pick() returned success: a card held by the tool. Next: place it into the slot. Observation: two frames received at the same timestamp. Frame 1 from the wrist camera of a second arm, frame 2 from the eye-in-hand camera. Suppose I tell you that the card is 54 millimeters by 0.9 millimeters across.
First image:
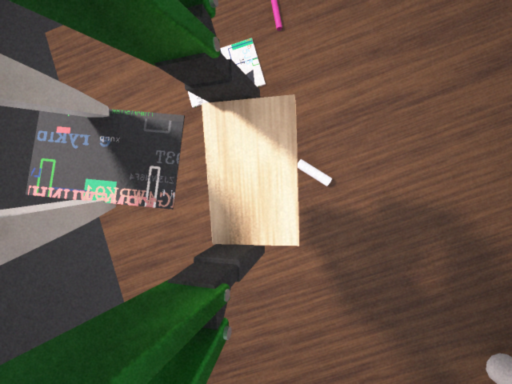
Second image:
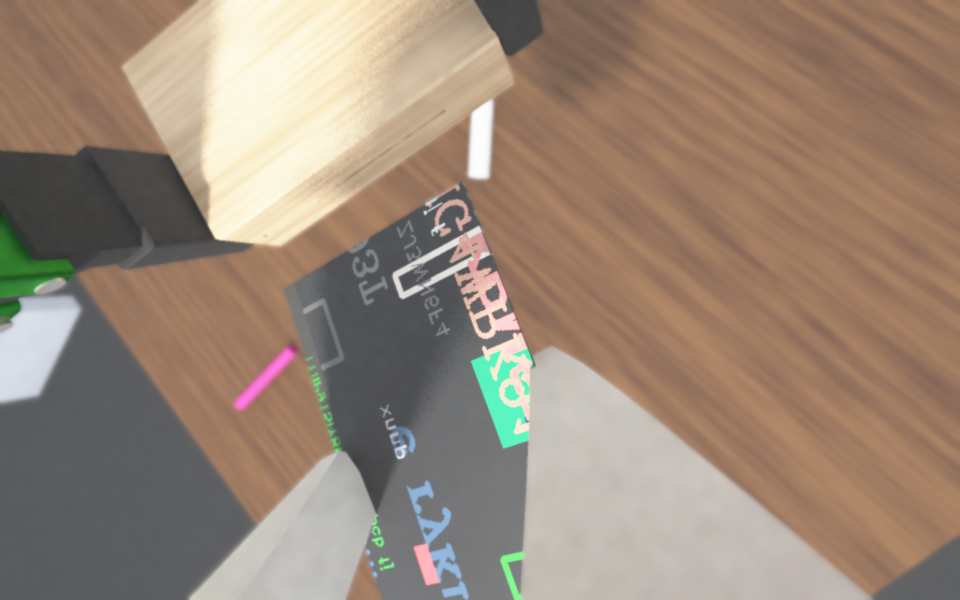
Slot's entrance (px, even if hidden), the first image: (214, 163)
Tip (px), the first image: (179, 161)
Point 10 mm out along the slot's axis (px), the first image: (198, 164)
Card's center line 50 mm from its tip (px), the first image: (93, 153)
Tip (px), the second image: (365, 240)
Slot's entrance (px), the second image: (351, 176)
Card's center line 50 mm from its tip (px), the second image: (441, 457)
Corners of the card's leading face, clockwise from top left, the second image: (287, 286), (456, 184), (458, 185), (290, 286)
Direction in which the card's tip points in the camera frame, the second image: [-0.35, -0.92, 0.17]
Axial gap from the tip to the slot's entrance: 17.6 mm
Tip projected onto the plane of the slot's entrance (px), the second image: (327, 173)
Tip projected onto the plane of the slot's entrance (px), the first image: (208, 160)
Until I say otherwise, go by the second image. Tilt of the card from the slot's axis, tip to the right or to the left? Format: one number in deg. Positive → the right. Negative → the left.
+10
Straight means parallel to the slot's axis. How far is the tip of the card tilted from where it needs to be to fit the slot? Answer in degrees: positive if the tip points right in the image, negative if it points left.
+10°
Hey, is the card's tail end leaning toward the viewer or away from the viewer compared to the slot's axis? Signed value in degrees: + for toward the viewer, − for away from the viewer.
+4
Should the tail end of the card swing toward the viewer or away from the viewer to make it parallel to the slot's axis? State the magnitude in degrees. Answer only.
Away, 4°
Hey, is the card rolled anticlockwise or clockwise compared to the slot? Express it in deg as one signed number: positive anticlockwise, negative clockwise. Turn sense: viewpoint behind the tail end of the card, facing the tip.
+13
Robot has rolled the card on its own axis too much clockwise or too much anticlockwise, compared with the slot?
anticlockwise
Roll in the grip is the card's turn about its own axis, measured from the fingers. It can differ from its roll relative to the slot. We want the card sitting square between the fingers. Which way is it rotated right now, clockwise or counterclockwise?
Right now it's rotated counterclockwise, by 13°.
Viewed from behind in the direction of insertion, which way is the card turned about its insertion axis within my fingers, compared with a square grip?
Anticlockwise
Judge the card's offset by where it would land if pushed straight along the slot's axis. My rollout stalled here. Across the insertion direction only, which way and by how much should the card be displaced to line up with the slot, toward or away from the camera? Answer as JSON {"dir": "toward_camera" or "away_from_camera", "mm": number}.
{"dir": "away_from_camera", "mm": 7.8}
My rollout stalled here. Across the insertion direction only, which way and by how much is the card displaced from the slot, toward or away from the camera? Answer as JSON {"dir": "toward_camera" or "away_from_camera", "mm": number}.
{"dir": "toward_camera", "mm": 7.8}
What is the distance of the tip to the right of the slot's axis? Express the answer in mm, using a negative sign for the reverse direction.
-4.5
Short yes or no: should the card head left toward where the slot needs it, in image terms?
No
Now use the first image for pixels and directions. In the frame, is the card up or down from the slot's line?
It's up from the line in the frame.
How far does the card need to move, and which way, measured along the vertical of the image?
1.8 mm toward the bottom
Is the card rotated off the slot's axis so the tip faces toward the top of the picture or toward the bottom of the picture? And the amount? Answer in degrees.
Down, 8°
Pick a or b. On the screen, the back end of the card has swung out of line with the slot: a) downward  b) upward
b
